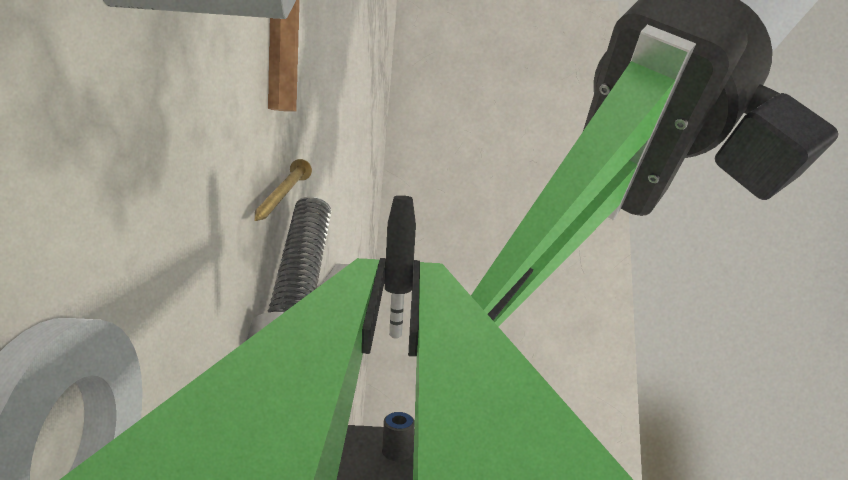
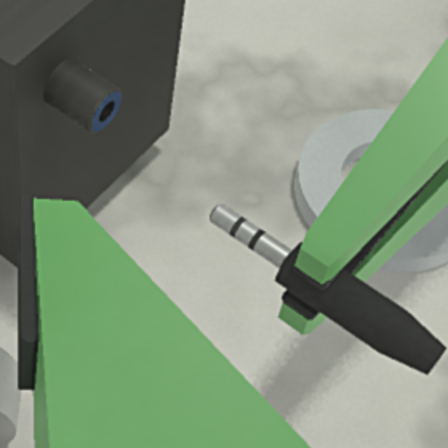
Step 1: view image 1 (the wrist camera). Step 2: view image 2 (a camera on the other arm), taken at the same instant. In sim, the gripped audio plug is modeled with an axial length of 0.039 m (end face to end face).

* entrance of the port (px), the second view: (106, 111)
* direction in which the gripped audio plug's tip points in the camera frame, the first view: [-0.07, 0.96, 0.28]
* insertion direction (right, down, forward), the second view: [-0.74, -0.52, 0.43]
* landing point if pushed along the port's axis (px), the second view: (95, 130)
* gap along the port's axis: 24 mm
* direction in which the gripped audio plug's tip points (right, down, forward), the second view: [-0.74, -0.52, 0.43]
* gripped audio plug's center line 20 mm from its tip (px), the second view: (323, 284)
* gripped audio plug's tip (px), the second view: (214, 211)
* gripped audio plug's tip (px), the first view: (395, 336)
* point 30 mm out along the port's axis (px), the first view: (405, 322)
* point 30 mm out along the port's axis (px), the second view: (256, 210)
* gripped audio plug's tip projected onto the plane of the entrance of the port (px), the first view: (391, 413)
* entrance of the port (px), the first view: (399, 420)
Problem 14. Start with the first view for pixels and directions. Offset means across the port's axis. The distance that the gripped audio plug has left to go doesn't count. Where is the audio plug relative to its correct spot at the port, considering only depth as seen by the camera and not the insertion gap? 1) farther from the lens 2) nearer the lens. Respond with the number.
1
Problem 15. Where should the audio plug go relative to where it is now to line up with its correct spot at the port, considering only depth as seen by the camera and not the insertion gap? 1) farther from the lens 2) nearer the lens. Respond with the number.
2
